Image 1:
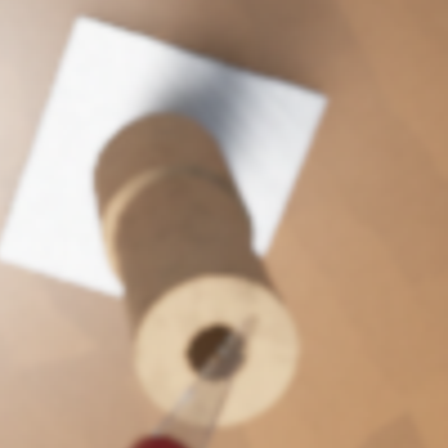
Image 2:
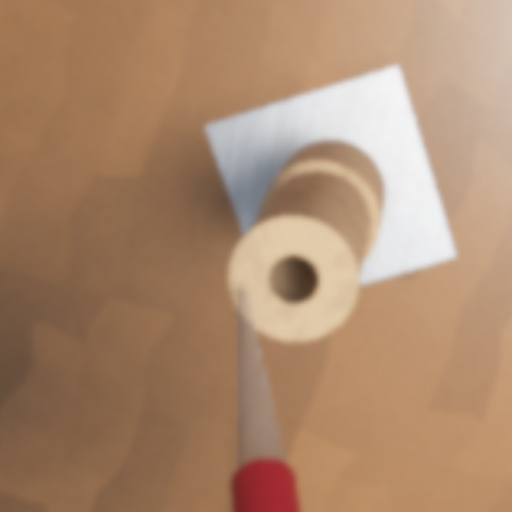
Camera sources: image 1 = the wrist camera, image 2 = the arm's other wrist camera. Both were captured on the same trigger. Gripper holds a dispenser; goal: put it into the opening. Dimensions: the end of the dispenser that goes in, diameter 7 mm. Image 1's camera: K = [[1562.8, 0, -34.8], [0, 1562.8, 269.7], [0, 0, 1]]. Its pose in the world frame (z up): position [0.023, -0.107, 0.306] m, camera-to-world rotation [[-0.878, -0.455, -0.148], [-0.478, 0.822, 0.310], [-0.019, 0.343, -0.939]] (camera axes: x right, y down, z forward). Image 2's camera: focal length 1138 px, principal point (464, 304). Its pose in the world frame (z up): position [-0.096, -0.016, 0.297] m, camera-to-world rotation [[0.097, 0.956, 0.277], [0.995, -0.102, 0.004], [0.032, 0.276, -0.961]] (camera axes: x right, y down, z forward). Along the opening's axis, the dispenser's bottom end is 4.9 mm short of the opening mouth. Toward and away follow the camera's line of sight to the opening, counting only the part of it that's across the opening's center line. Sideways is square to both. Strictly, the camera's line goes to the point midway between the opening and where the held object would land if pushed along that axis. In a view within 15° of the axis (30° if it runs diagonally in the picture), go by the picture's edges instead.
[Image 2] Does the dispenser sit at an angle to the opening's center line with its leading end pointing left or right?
left
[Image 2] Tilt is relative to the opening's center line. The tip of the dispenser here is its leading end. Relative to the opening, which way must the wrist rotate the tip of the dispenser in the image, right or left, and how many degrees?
Right, 18 degrees
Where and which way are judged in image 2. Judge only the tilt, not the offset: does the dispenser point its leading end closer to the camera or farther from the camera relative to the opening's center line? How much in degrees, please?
10° closer
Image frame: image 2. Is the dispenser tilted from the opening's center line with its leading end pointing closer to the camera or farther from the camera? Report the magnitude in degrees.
10° closer
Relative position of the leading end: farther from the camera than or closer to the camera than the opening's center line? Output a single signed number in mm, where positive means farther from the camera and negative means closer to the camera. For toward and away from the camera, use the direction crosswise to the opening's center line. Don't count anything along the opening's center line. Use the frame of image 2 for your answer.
4.6
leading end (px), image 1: (253, 318)
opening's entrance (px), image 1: (216, 352)
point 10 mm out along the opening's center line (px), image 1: (226, 381)
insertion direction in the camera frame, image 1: [0.02, -0.34, 0.94]
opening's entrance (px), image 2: (293, 279)
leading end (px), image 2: (242, 291)
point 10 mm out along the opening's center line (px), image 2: (287, 294)
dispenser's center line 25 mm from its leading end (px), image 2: (252, 376)
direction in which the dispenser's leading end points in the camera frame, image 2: [-0.22, -0.54, 0.82]
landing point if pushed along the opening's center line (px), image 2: (247, 284)
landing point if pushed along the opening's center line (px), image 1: (248, 305)
